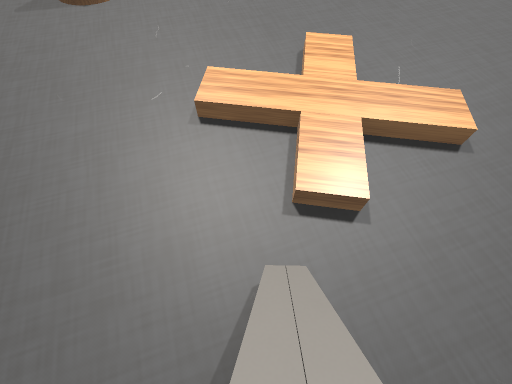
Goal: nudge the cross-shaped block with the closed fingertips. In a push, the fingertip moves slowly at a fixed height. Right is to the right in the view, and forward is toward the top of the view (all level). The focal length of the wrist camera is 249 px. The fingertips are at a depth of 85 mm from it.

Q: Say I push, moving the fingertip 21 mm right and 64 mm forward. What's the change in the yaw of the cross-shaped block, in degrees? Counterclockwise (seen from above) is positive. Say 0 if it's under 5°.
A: 0
